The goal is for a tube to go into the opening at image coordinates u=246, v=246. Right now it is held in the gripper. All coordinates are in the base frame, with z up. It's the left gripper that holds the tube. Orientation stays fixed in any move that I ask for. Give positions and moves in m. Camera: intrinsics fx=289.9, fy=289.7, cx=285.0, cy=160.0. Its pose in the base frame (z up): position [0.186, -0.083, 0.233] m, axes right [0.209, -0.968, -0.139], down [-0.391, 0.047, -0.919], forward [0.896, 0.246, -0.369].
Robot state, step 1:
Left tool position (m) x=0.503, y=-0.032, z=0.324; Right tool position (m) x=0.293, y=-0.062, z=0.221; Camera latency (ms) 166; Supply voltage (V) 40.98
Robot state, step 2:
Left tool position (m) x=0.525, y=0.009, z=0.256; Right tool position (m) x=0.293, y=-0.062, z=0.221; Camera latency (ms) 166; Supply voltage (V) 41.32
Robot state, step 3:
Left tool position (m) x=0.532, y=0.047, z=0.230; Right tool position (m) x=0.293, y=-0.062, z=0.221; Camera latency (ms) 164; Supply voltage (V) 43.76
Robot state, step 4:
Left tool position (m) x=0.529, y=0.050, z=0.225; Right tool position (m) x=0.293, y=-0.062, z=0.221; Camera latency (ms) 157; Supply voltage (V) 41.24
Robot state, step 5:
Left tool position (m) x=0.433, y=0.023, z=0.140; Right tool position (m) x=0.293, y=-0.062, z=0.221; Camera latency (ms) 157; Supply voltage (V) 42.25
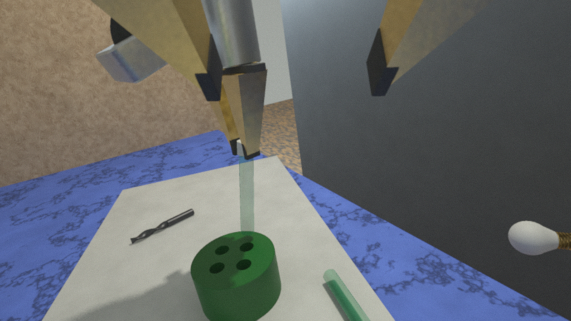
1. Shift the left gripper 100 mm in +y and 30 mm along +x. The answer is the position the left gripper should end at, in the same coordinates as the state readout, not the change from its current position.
x=0.463, y=0.123, z=0.140
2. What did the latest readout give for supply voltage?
42.25 V
